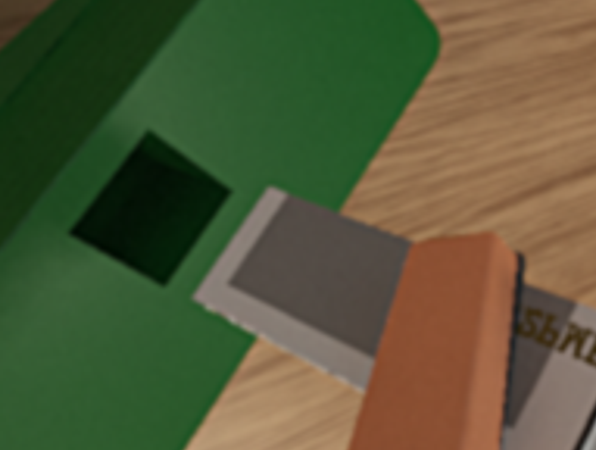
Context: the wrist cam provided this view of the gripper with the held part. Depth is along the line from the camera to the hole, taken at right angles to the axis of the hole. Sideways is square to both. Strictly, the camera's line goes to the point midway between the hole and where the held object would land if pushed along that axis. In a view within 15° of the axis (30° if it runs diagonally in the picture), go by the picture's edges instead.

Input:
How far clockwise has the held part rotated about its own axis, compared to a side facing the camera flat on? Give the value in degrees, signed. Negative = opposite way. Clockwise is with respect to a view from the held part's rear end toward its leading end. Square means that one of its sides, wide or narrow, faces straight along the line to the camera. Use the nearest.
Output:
7
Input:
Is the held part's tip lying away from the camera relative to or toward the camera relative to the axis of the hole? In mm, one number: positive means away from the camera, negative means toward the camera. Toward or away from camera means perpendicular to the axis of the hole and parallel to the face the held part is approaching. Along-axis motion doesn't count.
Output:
-1
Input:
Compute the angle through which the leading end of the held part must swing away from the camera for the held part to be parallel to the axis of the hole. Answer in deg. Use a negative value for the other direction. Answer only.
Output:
0
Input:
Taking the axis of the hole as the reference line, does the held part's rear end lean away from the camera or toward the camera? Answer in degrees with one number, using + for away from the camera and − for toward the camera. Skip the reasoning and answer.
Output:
0
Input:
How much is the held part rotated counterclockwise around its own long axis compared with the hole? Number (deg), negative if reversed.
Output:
0
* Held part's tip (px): [272, 268]
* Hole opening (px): [156, 210]
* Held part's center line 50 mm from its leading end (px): [583, 412]
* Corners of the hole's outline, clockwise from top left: [148, 128], [233, 190], [164, 288], [67, 233]
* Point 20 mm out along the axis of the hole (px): [234, 245]
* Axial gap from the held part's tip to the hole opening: 30 mm
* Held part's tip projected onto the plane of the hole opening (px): [150, 212]
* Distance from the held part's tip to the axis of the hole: 1 mm
